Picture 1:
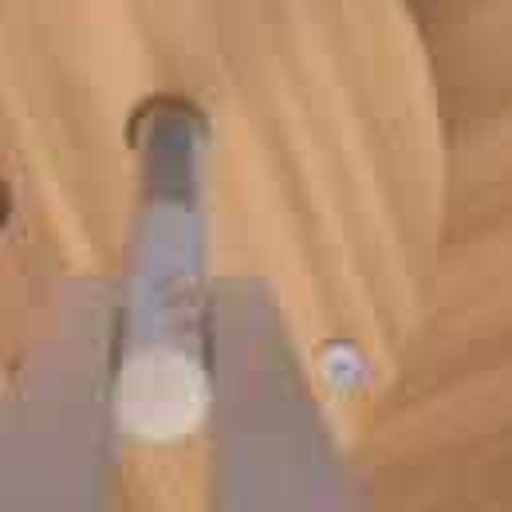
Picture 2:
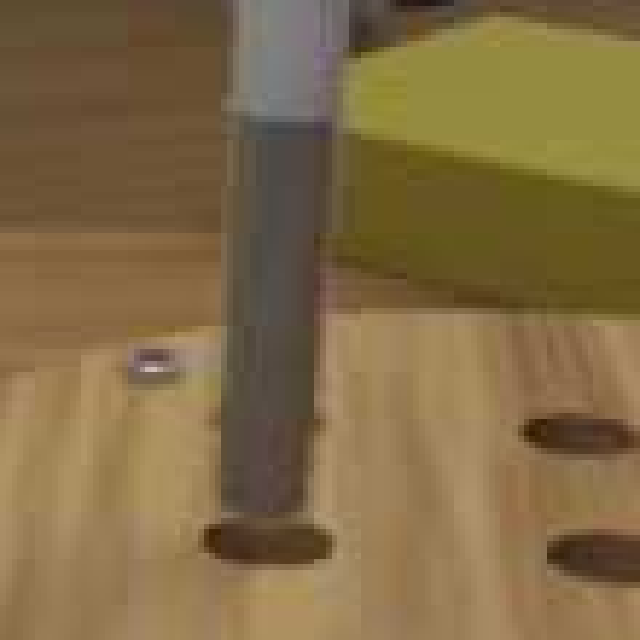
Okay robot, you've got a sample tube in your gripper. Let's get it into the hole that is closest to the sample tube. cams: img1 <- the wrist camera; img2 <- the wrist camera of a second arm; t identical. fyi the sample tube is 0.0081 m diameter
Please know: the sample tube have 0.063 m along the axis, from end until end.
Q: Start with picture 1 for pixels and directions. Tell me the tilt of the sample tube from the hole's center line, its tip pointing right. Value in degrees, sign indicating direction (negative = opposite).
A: 0
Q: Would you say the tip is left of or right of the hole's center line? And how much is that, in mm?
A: Right, 1 mm
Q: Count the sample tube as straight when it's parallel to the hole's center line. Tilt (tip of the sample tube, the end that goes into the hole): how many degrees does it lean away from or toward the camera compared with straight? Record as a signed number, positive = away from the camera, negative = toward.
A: -2°
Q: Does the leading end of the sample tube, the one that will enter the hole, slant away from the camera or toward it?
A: toward
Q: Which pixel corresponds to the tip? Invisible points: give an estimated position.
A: [170, 136]
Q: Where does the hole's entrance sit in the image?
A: [165, 131]
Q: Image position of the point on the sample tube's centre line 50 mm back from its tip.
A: [163, 322]
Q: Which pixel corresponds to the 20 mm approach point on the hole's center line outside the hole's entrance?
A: [163, 184]
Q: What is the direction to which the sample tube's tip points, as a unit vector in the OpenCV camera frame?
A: [0.00, -0.25, 0.97]
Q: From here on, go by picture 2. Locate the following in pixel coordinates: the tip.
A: [261, 513]
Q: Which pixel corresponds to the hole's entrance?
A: [267, 541]
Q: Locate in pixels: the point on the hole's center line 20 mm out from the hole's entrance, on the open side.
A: [279, 290]
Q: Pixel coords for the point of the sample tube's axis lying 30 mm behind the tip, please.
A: [285, 127]
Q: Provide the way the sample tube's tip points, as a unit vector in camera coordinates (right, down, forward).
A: [-0.03, 0.96, 0.26]
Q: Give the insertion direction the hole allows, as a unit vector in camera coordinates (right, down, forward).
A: [-0.01, 0.96, 0.30]
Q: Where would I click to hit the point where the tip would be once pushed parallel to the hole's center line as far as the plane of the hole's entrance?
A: [260, 539]
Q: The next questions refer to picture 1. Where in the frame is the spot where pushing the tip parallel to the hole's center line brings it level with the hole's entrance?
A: [170, 131]
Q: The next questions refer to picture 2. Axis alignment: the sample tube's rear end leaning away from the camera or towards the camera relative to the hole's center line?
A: Away
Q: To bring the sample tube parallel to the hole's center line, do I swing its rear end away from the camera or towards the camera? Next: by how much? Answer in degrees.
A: Towards, 2 degrees
